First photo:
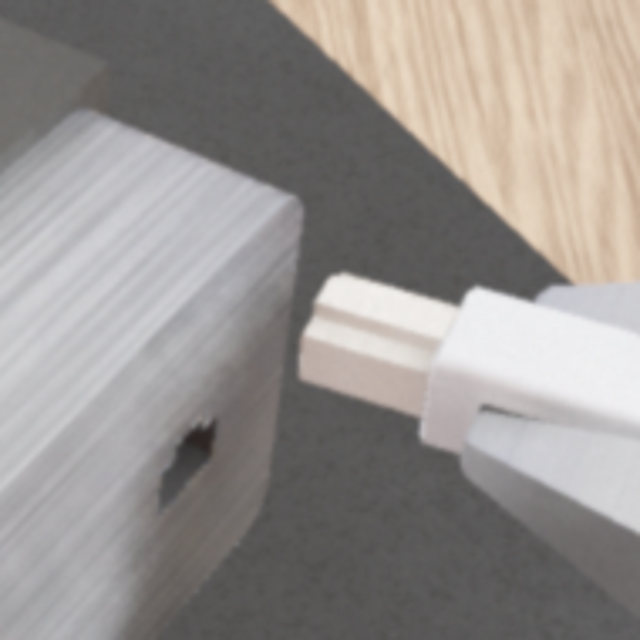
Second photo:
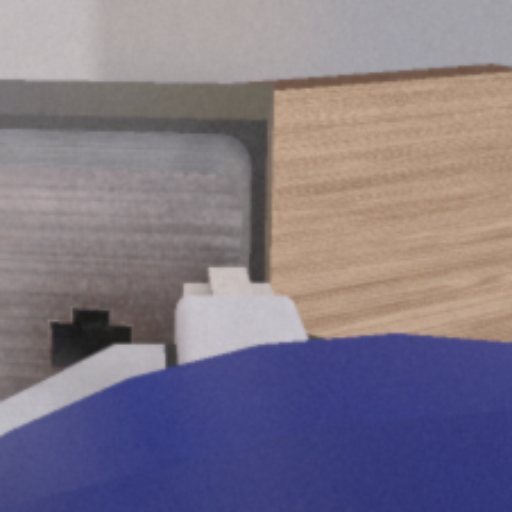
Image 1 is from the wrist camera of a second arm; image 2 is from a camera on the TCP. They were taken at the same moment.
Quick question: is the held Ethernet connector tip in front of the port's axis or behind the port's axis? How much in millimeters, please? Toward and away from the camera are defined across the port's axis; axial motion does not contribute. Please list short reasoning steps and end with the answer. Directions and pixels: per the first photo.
The first photo: leading end at (319, 325), port at (187, 465)
The second photo: leading end at (226, 305), port at (91, 346)
Let g be the gap along the axis, d the offset away from the first photo's camera, and s the offset downward in the first photo
s ≈ -20.5 mm
In the first photo it looks 6.3 mm out along the axis: 0.94 g + 0.33 d + 0.02 s = 6.3
In the second photo it looks 13.8 mm across the axis (right is positive): 0.94 d - 0.35 s = 13.8
Solving: g = 4.7 mm, d = 7.0 mm
Answer: Behind, 7.0 mm
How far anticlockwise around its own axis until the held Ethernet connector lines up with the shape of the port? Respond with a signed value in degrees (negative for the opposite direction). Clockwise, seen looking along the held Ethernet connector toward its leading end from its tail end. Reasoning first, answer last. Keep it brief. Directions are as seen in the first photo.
Across its leading end, its midline runs from (316, 354) to (322, 295)
Matched to the port, that would run from (316, 354) to (322, 295)
So it's rolled about 0°
Answer: 0
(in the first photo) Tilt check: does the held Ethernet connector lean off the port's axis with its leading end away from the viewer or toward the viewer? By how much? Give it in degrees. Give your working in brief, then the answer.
If it were straight, the held Ethernet connector would be seen about 72° from end-on
It's seen about 77° from end-on
Its tail end leans 77 - 72 = 5° away from the viewer, so its leading end points toward the viewer
Answer: Toward, 5°
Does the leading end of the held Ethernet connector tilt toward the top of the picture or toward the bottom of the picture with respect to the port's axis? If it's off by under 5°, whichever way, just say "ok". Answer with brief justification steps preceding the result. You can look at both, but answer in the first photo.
Leading end at (319, 325)
30 mm back along its center line: (577, 404)
If it were straight, that would be at (562, 434)
The difference has a component of 35.1 px toward the top of the picture
At about 9.36 px/mm, that's 35.1 / 9.36 = 3.8 mm
Its tail end leans asin(3.8 / 30) = 7° that way, so its leading end points toward the bottom of the picture
Answer: Down
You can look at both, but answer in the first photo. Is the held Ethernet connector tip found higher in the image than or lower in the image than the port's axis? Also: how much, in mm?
Higher, 20.5 mm
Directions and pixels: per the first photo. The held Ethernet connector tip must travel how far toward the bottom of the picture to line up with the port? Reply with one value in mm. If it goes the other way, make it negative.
20.5
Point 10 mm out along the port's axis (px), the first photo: (263, 503)
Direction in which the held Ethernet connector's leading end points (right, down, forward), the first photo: [-0.89, -0.32, 0.33]
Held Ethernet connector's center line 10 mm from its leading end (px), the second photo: (231, 331)
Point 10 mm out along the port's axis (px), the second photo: (75, 375)
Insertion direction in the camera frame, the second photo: [0.14, -0.19, 0.97]
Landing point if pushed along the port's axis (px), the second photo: (228, 294)
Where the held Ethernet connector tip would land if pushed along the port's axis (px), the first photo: (284, 309)
